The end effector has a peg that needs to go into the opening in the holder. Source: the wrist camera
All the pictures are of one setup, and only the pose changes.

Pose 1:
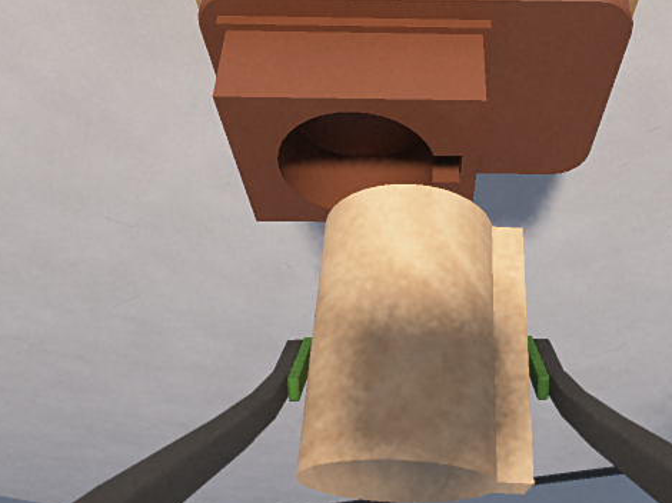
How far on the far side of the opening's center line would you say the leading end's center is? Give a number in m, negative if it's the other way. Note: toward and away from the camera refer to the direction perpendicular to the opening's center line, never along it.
-0.002
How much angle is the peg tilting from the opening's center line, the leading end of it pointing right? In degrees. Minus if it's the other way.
1
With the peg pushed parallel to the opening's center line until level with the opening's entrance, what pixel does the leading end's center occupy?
(410, 165)

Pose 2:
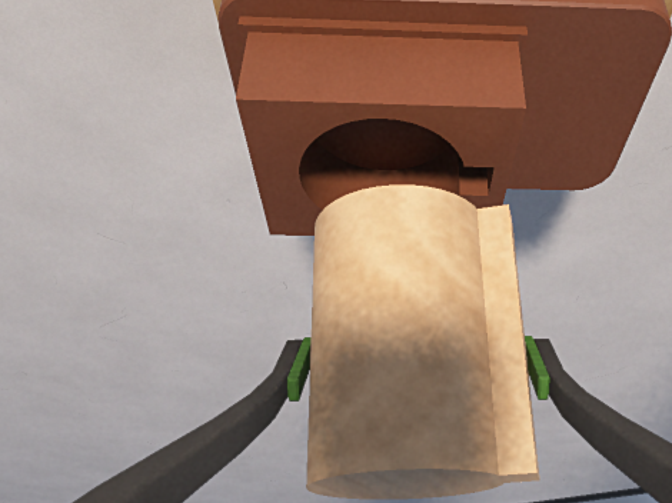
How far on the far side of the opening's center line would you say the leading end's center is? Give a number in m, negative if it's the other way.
0.004
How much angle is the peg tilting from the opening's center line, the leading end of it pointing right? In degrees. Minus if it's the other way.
-2
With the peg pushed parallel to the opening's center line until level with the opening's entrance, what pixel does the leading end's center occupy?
(400, 188)

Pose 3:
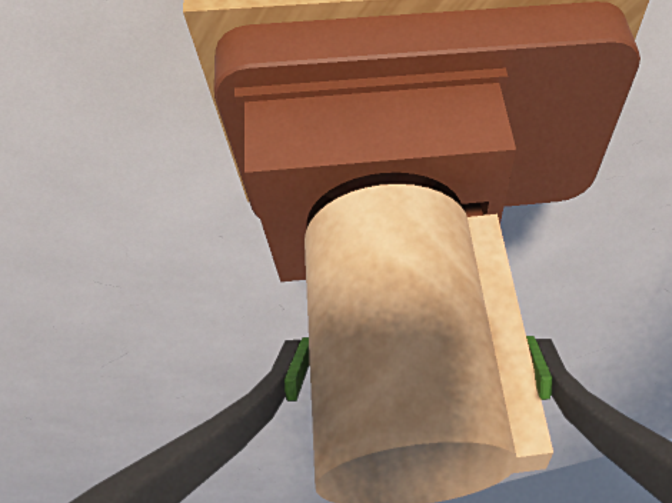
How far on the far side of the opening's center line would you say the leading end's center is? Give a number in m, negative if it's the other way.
-0.006
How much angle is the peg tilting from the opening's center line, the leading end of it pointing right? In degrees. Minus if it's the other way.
0
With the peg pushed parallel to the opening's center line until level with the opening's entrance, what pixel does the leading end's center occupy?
(384, 208)

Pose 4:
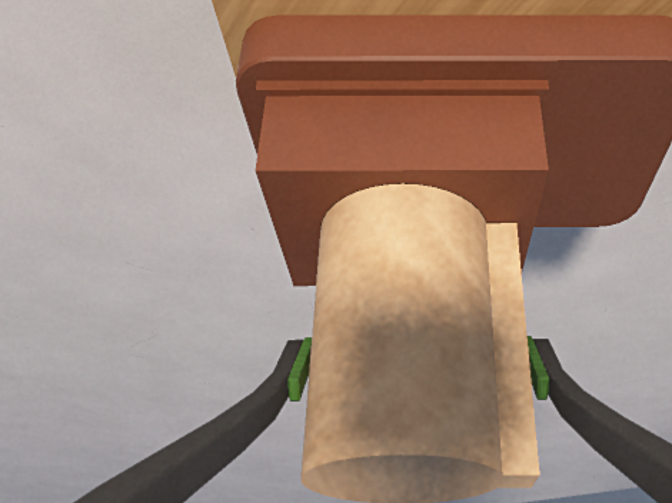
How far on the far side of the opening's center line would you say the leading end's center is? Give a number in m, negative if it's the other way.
0.000
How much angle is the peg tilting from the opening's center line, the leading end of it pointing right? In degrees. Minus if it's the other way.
0
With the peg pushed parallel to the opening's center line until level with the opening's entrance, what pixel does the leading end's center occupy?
(404, 235)

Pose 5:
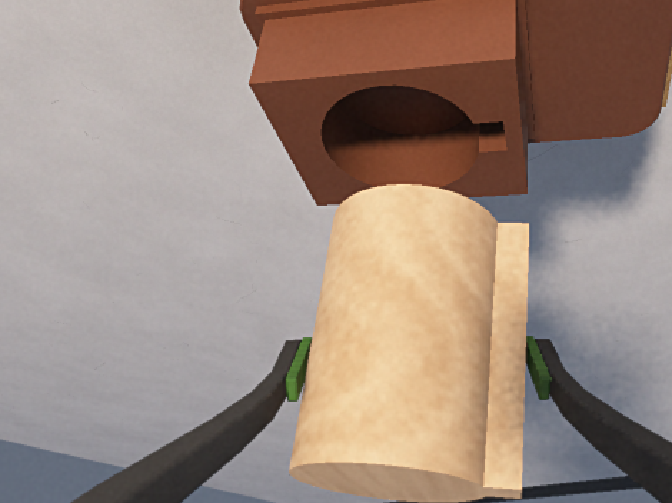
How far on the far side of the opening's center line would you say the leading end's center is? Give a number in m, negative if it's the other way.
0.001
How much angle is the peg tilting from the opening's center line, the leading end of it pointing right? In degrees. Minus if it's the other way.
1
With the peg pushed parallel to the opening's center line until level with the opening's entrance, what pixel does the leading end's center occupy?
(424, 150)

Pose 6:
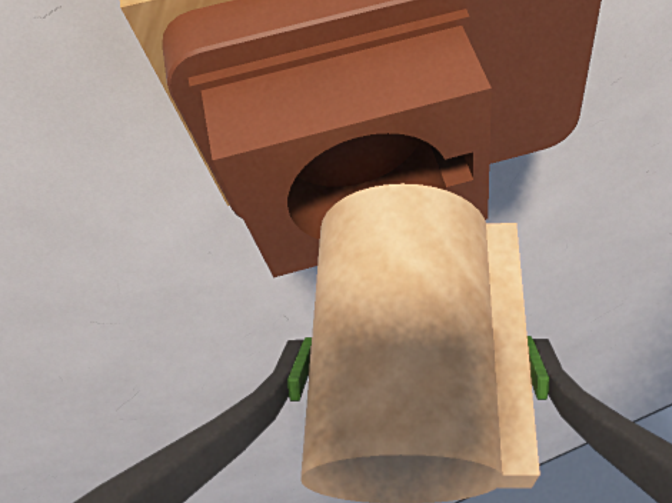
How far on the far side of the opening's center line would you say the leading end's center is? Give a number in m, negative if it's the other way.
0.004
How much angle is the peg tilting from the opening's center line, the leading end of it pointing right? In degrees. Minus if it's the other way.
15
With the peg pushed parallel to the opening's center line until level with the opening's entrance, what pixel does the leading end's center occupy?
(391, 197)

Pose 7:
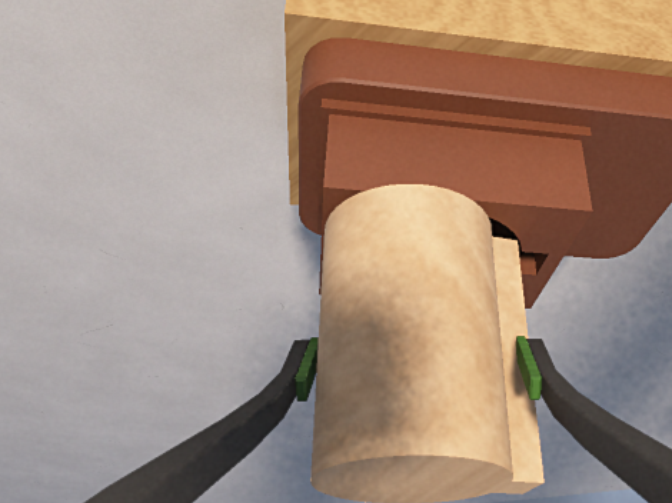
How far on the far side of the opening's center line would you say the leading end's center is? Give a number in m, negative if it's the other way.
-0.011
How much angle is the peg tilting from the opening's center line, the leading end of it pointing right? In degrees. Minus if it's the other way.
-1
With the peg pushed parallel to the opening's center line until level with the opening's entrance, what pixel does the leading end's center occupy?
(408, 233)

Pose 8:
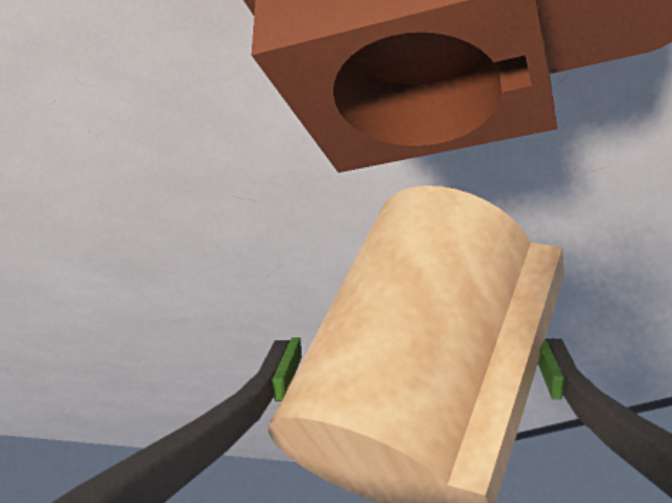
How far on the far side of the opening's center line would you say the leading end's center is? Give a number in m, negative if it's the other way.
0.017
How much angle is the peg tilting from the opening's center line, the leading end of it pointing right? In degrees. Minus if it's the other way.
21
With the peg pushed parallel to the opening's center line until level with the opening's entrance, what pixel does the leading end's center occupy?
(448, 135)
